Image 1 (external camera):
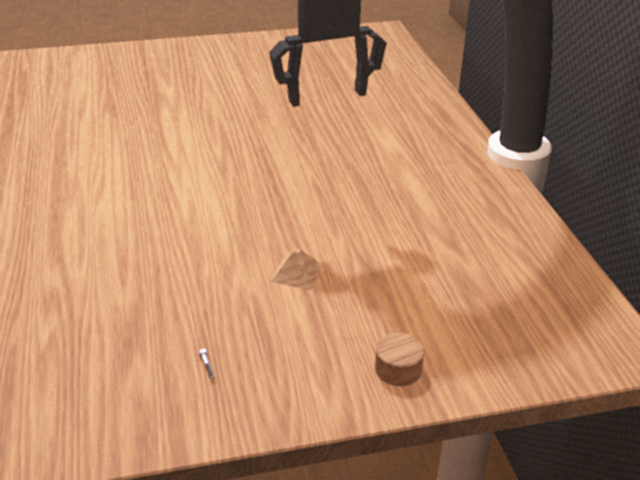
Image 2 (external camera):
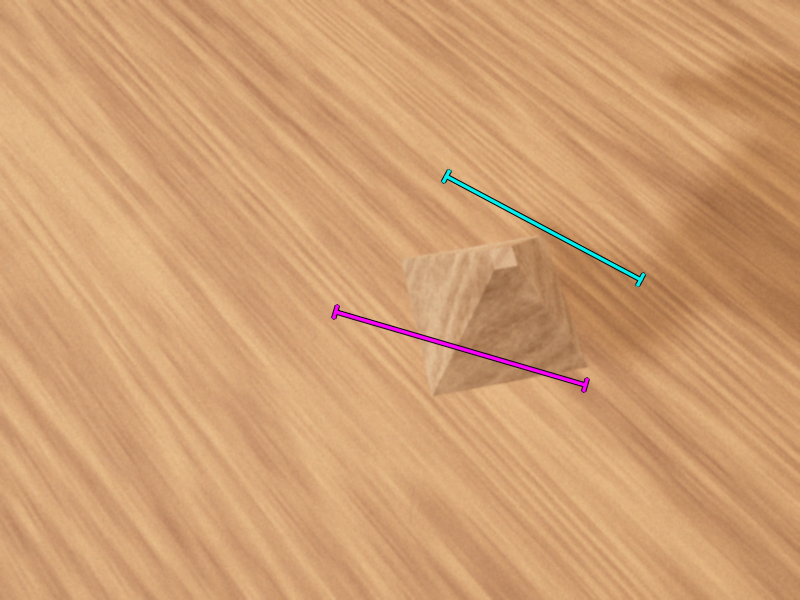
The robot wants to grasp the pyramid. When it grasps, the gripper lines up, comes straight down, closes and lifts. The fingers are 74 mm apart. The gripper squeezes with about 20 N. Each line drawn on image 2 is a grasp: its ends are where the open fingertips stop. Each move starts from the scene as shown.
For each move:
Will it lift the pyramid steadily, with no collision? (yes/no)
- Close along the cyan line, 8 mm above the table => no
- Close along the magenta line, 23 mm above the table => no
